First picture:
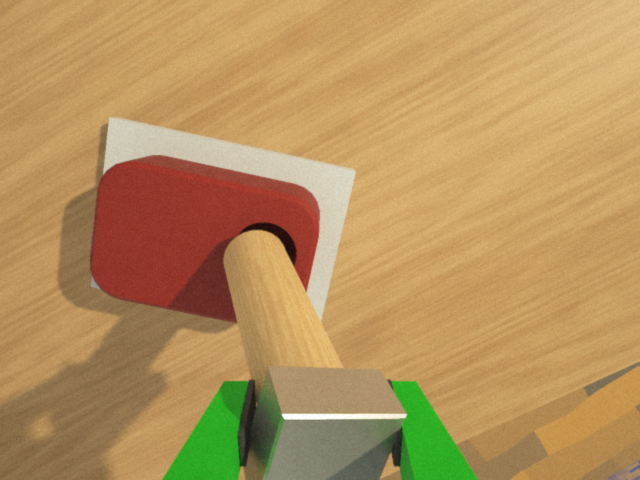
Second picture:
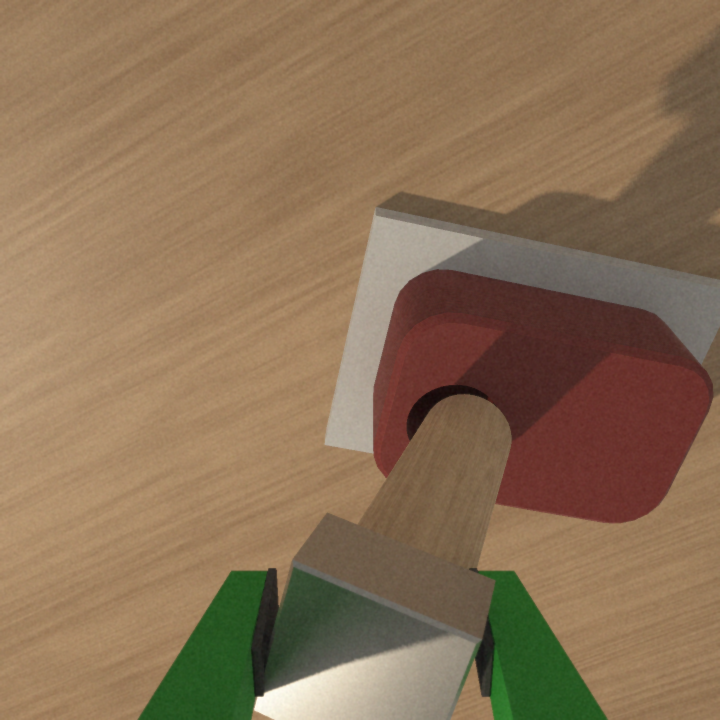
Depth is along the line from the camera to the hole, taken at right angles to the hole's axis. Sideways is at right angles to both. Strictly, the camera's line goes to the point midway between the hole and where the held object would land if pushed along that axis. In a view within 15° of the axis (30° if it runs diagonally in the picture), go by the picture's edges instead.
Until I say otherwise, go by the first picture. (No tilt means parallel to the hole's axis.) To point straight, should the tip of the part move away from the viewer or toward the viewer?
away
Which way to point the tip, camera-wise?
Away from the camera.
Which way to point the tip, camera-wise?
Away from the camera.
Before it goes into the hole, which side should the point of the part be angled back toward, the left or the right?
It should be angled back toward the right.
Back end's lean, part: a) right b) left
a
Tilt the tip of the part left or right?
Right
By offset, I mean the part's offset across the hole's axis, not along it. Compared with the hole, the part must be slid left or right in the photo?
Right
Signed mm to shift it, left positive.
-2.2 mm
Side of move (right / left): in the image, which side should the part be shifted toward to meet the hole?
Right
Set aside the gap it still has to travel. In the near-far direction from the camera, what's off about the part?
It's too far from the camera.
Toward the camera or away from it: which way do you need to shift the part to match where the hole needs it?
Toward
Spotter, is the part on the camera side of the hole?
No
